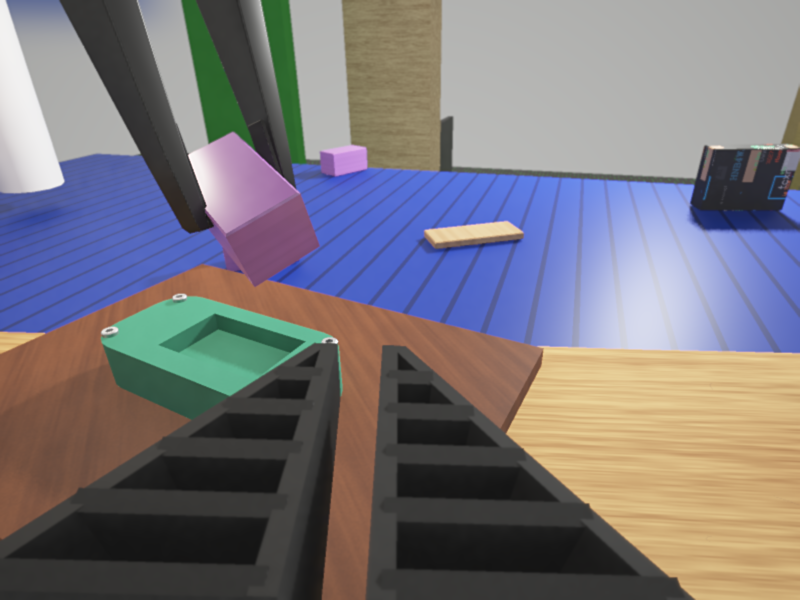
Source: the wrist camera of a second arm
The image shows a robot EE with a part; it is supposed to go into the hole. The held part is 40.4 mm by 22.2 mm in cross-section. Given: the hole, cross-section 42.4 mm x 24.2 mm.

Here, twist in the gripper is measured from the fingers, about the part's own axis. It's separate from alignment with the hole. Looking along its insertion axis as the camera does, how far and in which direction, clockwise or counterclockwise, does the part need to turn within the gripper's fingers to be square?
It needs to turn 22° counterclockwise in the fingers.
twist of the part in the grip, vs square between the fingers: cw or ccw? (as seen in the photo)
cw
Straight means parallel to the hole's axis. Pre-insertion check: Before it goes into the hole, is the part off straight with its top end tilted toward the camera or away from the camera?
Its top end is tilted 22° toward the camera.
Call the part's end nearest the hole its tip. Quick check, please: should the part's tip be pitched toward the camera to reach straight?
Yes
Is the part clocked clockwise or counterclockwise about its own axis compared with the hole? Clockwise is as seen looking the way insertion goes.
Clockwise
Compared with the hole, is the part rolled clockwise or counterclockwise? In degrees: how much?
Clockwise, 25°
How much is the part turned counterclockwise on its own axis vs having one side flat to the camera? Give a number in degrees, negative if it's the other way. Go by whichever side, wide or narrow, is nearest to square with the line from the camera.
10
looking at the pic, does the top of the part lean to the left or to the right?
left
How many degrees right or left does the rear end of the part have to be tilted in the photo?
14° right.
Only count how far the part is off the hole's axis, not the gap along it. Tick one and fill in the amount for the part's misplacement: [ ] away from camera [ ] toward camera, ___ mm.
Away from camera, 4 mm
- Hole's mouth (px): (232, 343)
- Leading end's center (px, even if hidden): (256, 232)
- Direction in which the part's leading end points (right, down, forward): [0.13, 0.60, 0.79]
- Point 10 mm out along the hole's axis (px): (226, 316)
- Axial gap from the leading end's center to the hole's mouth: 35 mm
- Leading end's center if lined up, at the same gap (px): (211, 242)
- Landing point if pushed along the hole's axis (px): (272, 330)
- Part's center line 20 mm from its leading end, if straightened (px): (246, 166)
